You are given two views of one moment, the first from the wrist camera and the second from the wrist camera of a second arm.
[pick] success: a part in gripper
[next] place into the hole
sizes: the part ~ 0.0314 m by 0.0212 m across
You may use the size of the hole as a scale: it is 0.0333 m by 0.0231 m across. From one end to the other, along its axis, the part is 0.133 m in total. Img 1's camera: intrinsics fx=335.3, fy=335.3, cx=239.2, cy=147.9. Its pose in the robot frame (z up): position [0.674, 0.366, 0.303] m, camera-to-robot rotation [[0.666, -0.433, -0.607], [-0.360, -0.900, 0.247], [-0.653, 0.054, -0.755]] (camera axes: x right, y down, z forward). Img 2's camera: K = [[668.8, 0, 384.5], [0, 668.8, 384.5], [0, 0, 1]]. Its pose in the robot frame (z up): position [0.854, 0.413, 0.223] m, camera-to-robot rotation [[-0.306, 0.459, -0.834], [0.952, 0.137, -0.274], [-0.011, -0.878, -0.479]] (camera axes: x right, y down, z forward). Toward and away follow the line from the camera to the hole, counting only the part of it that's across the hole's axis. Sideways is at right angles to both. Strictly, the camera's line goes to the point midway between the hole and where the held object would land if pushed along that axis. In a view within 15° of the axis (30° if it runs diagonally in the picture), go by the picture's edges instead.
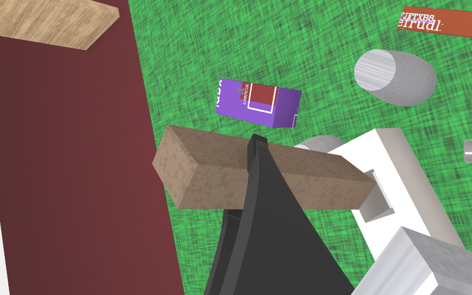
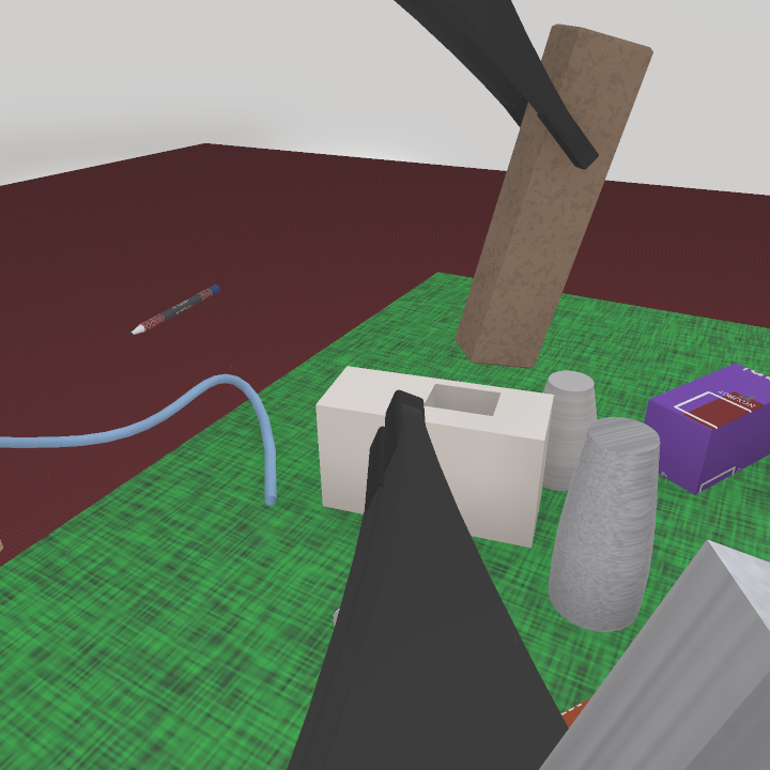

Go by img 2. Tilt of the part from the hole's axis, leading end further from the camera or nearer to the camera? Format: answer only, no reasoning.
Nearer
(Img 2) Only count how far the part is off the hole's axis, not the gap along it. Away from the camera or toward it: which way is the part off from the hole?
toward
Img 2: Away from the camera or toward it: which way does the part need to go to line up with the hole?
away
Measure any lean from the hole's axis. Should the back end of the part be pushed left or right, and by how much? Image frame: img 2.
Left, 14°
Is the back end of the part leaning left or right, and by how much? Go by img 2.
Right, 14°
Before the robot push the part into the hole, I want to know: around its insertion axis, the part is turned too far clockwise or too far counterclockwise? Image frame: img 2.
Too far counterclockwise
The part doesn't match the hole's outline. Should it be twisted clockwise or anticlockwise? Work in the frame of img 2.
clockwise
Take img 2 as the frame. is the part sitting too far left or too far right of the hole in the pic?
too far right
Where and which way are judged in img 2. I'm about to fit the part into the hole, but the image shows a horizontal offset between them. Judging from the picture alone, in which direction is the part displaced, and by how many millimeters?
Right, 13 mm.
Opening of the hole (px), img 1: [369, 196]
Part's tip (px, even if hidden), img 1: [350, 181]
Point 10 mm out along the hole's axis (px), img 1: [363, 198]
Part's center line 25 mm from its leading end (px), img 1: [327, 179]
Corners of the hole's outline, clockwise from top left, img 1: [345, 180], [373, 168], [395, 213], [365, 223]
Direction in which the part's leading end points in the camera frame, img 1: [0.77, 0.12, 0.63]
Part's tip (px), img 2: [492, 355]
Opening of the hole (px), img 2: [462, 399]
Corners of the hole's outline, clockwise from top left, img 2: [435, 383], [501, 392], [493, 416], [423, 405]
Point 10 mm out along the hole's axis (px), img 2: [463, 381]
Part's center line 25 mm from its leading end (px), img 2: [510, 305]
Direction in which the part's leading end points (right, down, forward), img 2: [-0.23, 0.86, 0.46]
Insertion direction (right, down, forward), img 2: [0.01, 0.88, 0.48]
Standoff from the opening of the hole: 27 mm
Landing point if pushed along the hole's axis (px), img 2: [488, 407]
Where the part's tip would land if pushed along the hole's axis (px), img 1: [365, 176]
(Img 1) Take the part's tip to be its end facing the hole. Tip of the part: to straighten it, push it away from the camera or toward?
Away
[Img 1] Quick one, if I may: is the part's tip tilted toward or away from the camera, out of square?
Toward
